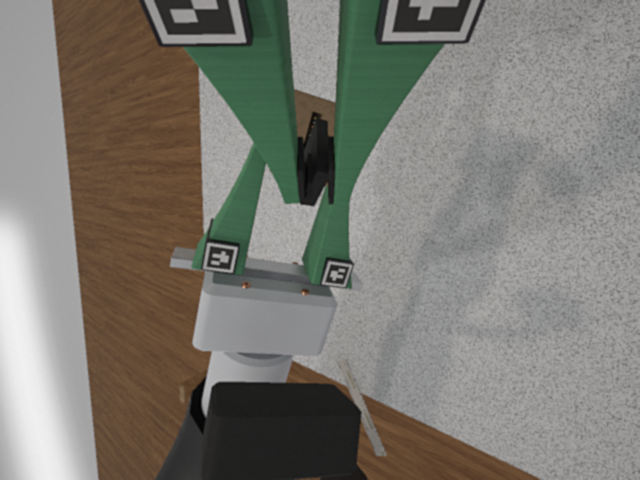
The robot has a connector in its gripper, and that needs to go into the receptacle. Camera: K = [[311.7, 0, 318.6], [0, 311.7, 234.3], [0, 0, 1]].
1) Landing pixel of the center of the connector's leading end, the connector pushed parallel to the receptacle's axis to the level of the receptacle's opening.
(306, 127)
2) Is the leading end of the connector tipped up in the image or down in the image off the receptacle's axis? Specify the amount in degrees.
33° up
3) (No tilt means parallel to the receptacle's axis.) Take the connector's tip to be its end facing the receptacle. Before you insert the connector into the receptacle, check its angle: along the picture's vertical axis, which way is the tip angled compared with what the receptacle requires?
Up
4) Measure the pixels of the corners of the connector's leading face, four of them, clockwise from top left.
(316, 117), (327, 120), (313, 153), (303, 151)
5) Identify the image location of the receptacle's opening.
(311, 133)
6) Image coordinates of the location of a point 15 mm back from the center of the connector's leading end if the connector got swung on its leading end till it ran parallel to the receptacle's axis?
(322, 144)
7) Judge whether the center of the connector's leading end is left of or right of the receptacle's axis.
Left
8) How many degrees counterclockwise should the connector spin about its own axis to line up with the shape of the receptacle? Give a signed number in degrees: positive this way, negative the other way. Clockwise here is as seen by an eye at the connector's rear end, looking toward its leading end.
-4
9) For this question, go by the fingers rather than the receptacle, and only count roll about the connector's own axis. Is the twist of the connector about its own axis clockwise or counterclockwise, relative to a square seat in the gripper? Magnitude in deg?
18° clockwise
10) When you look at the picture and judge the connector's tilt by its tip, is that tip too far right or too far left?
The tip is too far right.
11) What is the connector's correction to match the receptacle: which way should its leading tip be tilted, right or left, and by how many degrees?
Left, 9 degrees
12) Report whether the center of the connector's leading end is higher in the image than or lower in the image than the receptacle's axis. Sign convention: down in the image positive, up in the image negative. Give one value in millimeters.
-3
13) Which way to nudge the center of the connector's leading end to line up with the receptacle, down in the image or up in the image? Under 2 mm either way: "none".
Down
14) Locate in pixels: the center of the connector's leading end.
(315, 136)
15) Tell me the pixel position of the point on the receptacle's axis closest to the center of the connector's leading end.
(321, 143)
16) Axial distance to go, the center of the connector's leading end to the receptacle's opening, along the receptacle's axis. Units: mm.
Unclear when looking along the axis: about 19 to 36 mm. A look from the side would settle it.
